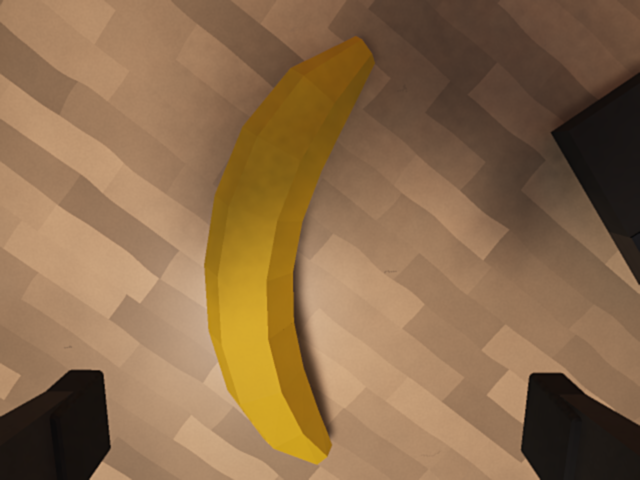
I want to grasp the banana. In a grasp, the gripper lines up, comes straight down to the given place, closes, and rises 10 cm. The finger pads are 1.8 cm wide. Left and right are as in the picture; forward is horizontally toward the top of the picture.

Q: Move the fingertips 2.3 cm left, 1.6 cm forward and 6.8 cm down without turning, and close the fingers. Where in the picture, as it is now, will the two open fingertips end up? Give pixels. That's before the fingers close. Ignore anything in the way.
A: (127, 265) and (384, 267)

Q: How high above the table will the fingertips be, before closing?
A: 0.6 cm

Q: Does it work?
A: Yes
